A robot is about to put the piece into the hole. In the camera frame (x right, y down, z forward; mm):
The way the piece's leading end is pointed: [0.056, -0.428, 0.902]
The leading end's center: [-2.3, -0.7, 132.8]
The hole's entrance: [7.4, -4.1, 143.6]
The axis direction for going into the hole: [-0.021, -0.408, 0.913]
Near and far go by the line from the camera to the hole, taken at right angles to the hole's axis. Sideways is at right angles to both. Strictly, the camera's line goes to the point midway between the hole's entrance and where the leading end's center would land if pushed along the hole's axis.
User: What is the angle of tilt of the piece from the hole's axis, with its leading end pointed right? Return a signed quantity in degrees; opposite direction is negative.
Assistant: 5
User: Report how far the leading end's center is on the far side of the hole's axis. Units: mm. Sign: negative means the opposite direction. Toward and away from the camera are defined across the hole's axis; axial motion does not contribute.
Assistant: -2.3
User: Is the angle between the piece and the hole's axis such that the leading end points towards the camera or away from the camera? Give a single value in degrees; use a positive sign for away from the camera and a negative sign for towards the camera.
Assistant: -1
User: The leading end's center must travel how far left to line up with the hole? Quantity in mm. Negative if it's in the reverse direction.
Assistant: -9.8
